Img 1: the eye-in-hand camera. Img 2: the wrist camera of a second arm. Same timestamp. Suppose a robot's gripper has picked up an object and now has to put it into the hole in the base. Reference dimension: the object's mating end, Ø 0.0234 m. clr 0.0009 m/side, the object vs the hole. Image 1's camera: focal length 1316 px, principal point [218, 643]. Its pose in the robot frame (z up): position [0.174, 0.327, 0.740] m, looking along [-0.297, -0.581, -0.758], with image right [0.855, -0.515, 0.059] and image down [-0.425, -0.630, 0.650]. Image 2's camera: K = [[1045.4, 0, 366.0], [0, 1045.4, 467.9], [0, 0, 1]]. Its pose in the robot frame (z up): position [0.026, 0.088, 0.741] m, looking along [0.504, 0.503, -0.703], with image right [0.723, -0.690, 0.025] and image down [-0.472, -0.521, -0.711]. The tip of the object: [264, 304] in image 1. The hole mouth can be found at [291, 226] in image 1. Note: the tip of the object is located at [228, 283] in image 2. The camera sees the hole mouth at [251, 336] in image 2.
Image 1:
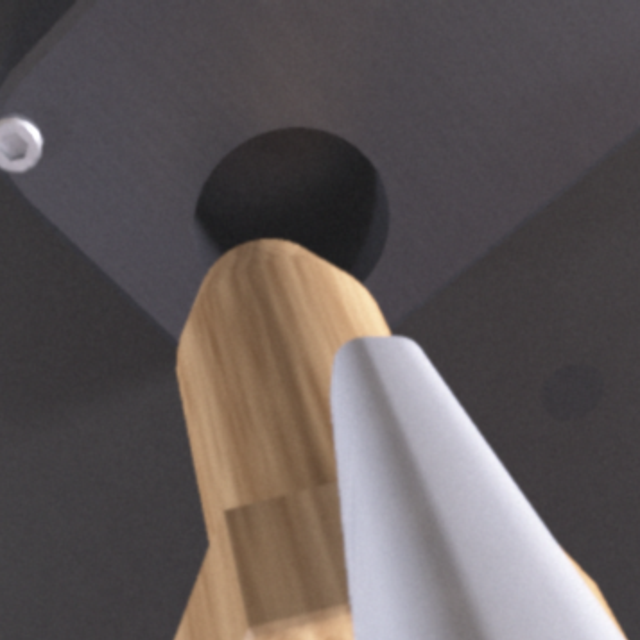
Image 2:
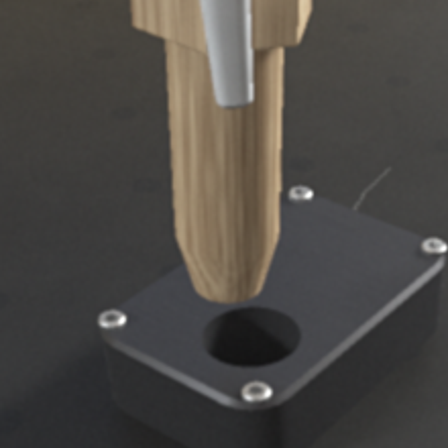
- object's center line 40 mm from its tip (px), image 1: [324, 489]
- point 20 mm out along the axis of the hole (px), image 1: [309, 297]
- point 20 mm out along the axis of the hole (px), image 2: [247, 269]
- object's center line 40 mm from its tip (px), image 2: [225, 124]
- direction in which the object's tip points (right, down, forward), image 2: [-0.08, 0.73, 0.68]
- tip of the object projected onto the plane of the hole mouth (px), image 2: [232, 342]
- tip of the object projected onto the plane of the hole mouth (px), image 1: [252, 241]

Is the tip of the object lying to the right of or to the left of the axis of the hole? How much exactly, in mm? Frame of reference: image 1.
left, 5.2 mm

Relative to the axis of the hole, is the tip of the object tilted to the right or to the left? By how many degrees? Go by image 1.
left, 3°

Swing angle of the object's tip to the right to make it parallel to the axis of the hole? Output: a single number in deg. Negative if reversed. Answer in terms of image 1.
+3

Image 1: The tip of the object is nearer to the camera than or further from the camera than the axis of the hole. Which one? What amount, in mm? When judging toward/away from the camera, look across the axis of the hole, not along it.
further, 0.7 mm
